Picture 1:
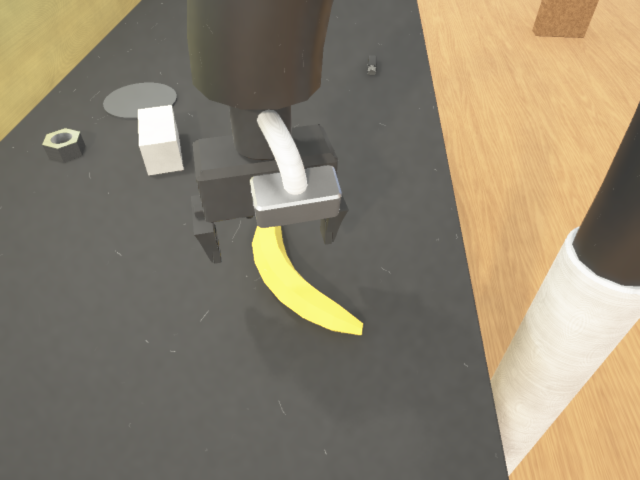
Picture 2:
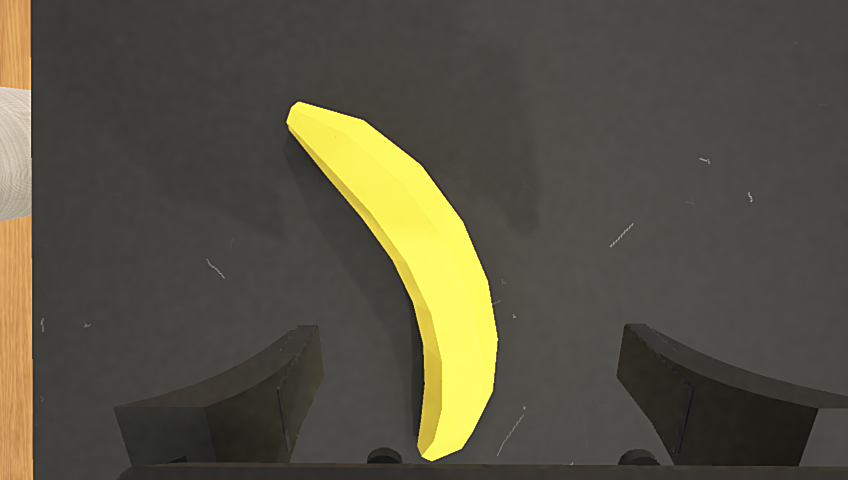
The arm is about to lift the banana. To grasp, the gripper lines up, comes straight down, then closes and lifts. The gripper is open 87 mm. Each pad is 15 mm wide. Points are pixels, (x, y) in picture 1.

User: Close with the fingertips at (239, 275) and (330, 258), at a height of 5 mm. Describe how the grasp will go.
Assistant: It's held firmly, and lifts cleanly.
